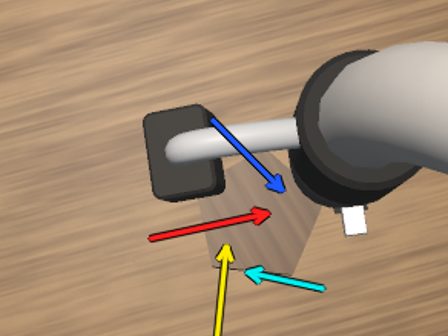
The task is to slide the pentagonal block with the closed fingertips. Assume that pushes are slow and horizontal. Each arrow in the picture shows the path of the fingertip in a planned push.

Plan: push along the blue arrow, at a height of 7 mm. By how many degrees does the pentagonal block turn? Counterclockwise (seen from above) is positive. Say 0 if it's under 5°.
-34
